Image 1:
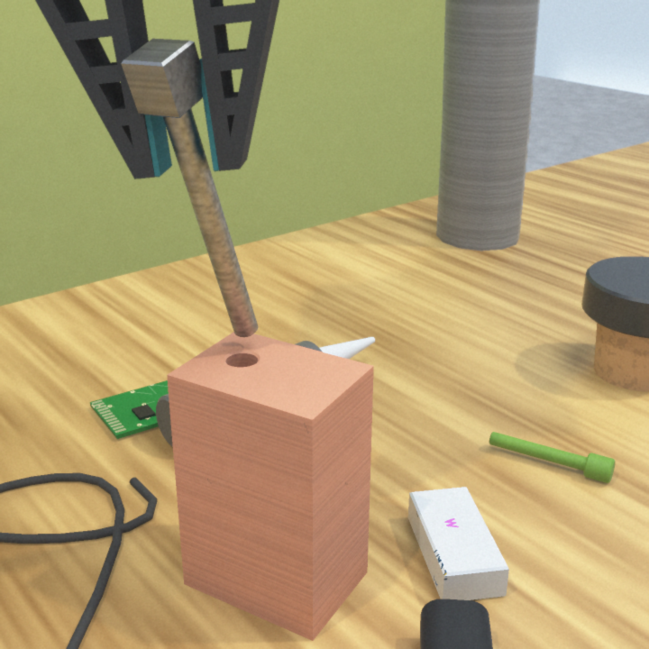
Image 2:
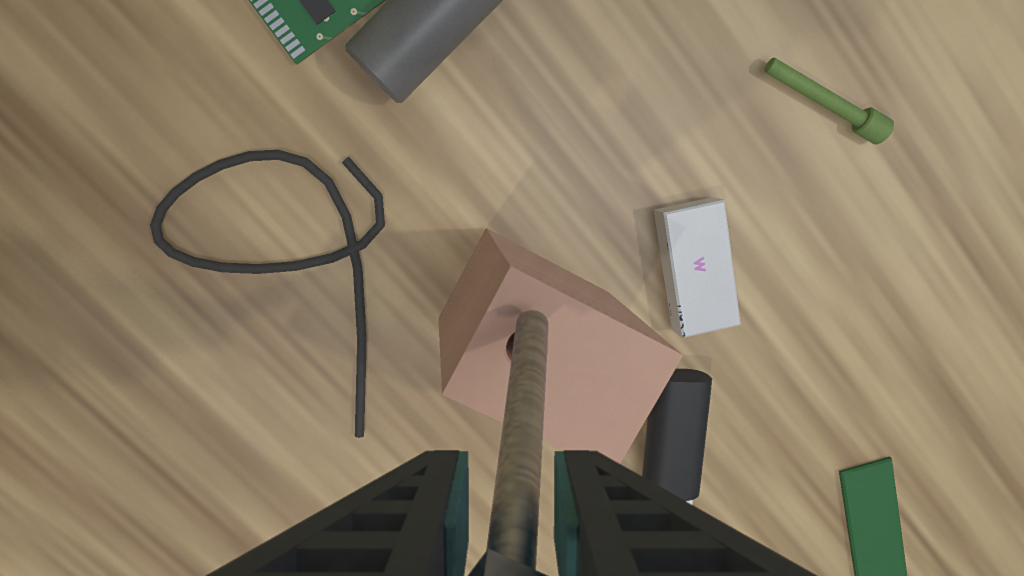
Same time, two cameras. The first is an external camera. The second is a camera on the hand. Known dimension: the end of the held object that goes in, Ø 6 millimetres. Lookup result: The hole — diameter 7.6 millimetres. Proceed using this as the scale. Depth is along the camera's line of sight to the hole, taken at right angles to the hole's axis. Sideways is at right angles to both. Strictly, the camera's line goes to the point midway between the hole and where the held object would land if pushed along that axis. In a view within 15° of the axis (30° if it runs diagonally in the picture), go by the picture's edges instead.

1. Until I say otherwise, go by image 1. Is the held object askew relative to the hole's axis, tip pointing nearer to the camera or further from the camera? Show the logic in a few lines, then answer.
If it were straight, the held object would be seen about 64° from end-on
It's seen about 51° from end-on
Its tail end leans 64 - 51 = 13° nearer to the camera, so its tip points further from the camera
Final answer: Further
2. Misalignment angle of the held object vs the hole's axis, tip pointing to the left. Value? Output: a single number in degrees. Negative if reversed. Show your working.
Tip at (246, 330)
50 mm back along its center line: (189, 150)
If it were straight, that would be at (239, 123)
The difference has a component of 49.9 px to the left
At about 4.76 px/mm, that's 49.9 / 4.76 = 10.5 mm
Its tail end leans asin(10.5 / 50) = 12° that way, so its tip points to the right
Final answer: -12
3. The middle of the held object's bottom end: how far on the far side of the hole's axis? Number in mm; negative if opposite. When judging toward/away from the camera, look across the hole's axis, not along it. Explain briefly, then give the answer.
Image 1: tip at (246, 330), hole at (241, 358)
Image 2: tip at (532, 322), hole at (526, 348)
Let g be the gap along the axis, d the offset away from image 1's camera, and s the offset to the right in image 1
s ≈ 1.4 mm
In image 1 it looks 6.6 mm out along the axis: 0.89 g + 0.46 d = 6.6
In image 2 it looks -3.8 mm out along the axis: 0.31 g - 0.91 d + 0.27 s = -3.8
Solving: g = 4.3 mm, d = 6.1 mm
Final answer: 6.1
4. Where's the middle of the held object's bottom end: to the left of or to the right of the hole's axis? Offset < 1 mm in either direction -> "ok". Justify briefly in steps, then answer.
Tip at (246, 330), hole at (241, 358)
Gap along the axis ≈ 4.4 mm
Pushed straight in, it lands at (247, 347)
Its miss has a component of 5.9 px to the right
Scale that way ≈ 4.18 px/mm
Offset = 5.9 / 4.18 = 1.4 mm
Final answer: Right
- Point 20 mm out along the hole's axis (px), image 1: (238, 280)
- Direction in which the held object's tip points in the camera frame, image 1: [0.18, 0.75, 0.64]
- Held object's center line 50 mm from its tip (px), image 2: (514, 523)
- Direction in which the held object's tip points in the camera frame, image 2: [0.07, -0.46, 0.89]
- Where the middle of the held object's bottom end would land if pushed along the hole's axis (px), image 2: (529, 317)
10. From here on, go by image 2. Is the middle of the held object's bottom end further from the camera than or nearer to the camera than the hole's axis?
Nearer
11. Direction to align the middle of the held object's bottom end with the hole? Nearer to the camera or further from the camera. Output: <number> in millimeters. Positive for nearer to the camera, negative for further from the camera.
-5.2
